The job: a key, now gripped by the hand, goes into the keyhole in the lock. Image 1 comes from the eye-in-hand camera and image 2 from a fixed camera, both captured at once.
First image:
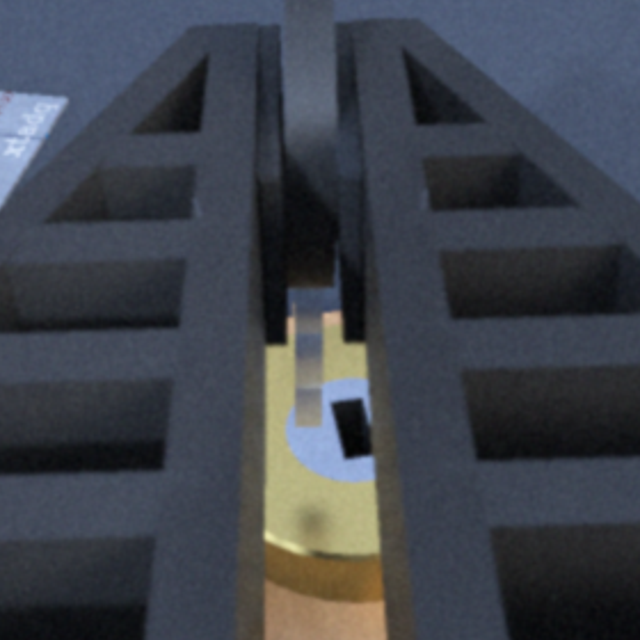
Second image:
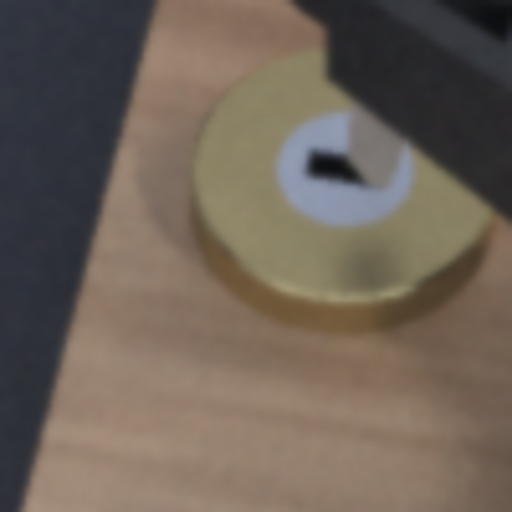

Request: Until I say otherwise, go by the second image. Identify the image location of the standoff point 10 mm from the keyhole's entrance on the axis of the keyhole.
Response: [348, 102]
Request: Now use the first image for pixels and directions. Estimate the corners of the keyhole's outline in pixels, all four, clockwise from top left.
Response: [329, 402], [362, 397], [378, 455], [344, 460]
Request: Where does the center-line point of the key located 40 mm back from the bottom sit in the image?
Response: [307, 11]
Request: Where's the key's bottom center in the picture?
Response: [308, 418]
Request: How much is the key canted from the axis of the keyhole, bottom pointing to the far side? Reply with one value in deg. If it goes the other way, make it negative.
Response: 1
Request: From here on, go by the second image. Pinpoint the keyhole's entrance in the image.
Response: [345, 169]
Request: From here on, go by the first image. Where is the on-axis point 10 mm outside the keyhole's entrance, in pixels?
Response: [352, 345]
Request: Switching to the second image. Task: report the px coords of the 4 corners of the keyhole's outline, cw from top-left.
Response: [310, 148], [386, 161], [380, 189], [303, 176]
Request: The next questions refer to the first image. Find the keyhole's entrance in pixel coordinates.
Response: [353, 428]
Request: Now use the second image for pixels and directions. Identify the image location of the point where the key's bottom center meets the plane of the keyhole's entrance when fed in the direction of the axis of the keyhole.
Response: [379, 218]
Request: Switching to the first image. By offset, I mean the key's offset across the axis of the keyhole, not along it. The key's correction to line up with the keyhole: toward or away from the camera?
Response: Away
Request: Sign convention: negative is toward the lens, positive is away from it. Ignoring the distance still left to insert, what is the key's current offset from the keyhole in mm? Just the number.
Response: -4.6
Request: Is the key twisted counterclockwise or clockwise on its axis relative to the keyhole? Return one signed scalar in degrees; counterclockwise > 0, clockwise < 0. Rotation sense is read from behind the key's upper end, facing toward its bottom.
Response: -9
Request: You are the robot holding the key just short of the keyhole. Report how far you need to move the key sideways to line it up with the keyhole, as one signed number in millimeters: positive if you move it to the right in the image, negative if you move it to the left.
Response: +3.9 mm
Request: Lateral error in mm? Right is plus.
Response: -3.9 mm
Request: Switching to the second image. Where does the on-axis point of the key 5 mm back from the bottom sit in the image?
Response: [385, 142]
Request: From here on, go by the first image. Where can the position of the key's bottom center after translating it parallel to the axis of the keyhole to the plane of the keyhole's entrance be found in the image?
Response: [310, 469]
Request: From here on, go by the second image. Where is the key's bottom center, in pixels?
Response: [382, 177]
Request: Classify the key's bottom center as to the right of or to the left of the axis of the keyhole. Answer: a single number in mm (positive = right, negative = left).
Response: 3.3
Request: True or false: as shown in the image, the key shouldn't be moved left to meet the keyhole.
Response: False
